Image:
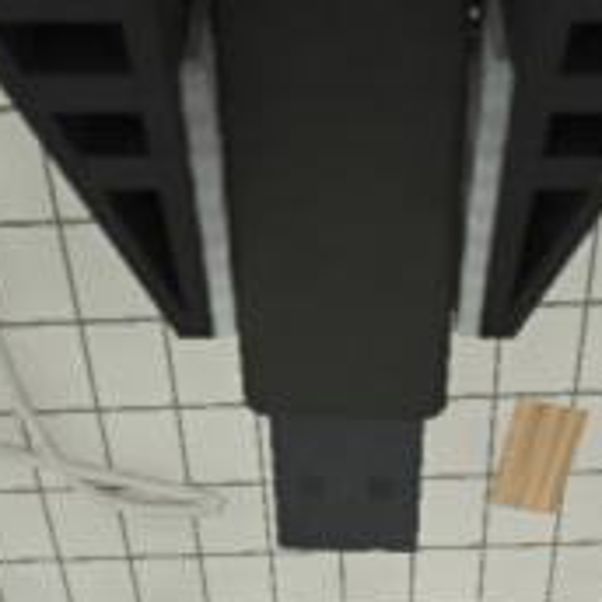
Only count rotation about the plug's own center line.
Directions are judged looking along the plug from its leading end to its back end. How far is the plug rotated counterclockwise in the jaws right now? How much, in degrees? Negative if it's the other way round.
5
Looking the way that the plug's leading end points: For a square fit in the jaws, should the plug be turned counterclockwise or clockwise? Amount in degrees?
Counterclockwise, 5°
